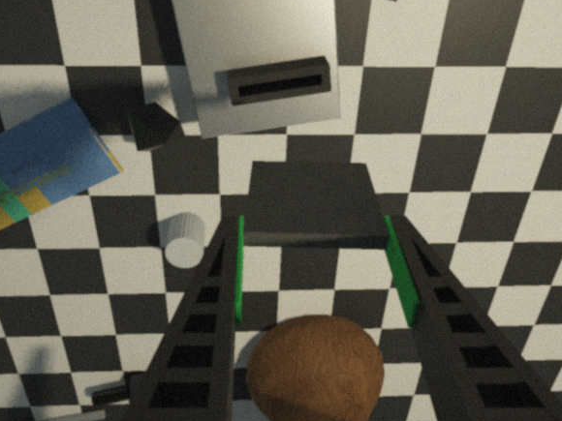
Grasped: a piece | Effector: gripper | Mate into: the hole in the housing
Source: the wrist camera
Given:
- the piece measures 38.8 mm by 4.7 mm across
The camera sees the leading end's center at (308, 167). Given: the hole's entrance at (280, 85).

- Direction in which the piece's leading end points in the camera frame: [0.04, -0.52, 0.85]
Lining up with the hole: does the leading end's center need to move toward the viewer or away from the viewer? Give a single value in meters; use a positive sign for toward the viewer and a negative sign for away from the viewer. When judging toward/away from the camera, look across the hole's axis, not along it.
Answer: 0.0036
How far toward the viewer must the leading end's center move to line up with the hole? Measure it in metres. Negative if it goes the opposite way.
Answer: 0.0036
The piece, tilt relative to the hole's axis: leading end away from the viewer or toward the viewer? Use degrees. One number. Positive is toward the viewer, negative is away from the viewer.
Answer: -4
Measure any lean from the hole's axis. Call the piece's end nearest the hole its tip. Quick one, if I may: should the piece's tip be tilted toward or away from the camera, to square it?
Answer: Toward
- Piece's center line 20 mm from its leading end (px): (311, 195)
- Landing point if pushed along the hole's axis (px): (287, 91)
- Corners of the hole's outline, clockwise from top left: (237, 86), (321, 73), (322, 84), (239, 97)
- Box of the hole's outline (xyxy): [237, 73, 322, 97]
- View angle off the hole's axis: 19 degrees
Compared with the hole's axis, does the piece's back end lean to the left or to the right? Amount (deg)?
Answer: 5 degrees left
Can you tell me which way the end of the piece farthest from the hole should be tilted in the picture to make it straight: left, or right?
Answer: Right
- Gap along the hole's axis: 0.0775 m
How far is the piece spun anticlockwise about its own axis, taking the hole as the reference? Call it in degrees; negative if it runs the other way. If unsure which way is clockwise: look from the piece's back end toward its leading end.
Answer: -8
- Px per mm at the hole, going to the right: 2.2
